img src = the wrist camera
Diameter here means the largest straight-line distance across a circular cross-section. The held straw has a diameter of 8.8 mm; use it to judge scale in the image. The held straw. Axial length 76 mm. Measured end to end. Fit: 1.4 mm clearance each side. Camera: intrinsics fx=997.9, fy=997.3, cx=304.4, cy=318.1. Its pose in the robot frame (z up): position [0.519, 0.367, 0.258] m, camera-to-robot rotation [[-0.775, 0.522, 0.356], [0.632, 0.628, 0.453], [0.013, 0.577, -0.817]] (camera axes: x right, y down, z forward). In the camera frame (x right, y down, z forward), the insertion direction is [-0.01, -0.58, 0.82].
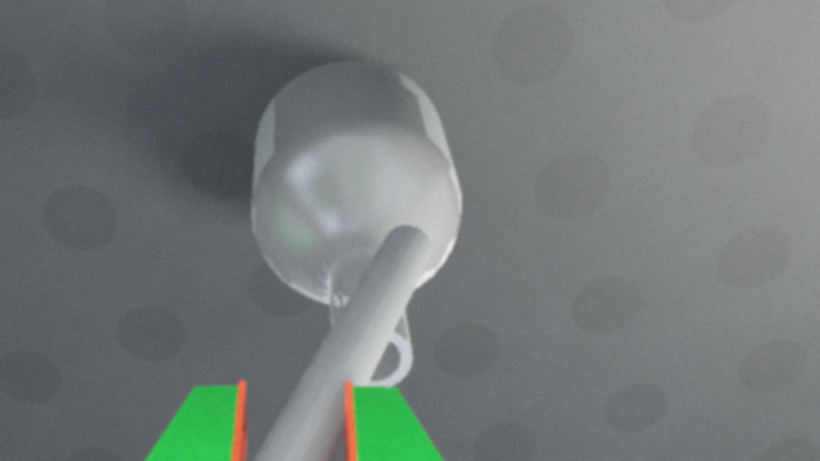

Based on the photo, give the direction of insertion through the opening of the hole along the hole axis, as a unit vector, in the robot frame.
[0.00, 0.00, -1.00]
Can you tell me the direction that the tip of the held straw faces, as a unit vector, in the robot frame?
[-0.21, 0.26, -0.94]
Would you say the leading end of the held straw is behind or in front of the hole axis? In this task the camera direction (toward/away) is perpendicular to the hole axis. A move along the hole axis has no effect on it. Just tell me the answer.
In front
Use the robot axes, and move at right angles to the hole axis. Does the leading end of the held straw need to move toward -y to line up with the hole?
No
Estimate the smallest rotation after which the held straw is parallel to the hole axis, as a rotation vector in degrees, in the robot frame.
[-15, -12, 0]
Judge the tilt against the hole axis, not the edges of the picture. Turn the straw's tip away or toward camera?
toward
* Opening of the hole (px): (372, 359)
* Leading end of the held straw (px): (407, 247)
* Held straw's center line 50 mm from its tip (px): (325, 399)
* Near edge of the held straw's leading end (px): (405, 225)
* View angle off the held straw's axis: 29°
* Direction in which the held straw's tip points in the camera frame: [0.32, -0.49, 0.81]
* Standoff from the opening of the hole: 6 mm
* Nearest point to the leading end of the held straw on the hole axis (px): (374, 378)
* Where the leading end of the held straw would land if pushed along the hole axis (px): (404, 230)
